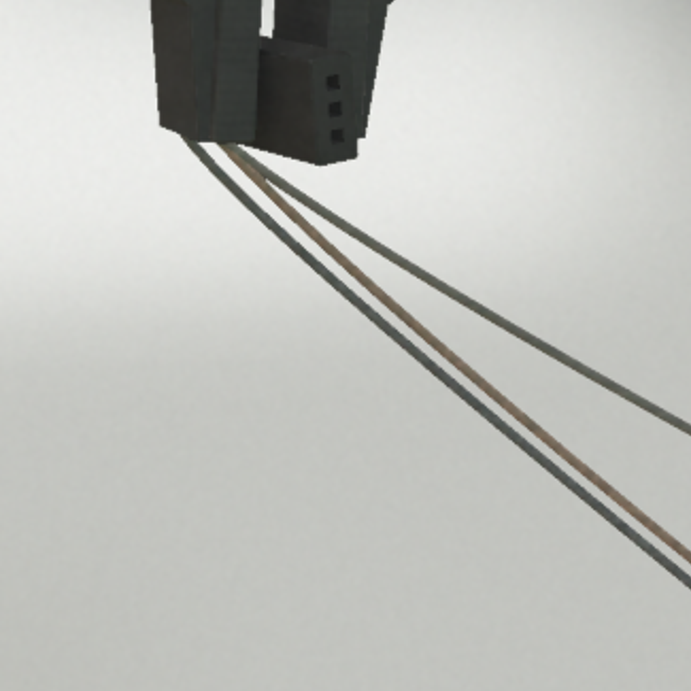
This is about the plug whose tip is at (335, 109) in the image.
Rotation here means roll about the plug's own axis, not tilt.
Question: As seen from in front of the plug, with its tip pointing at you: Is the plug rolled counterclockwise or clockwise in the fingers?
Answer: counterclockwise
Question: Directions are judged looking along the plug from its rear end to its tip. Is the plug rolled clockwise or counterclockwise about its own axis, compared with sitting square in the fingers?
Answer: clockwise
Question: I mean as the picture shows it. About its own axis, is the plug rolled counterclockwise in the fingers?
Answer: yes
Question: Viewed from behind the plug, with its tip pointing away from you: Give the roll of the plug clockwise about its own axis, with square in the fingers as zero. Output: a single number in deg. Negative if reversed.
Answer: +8
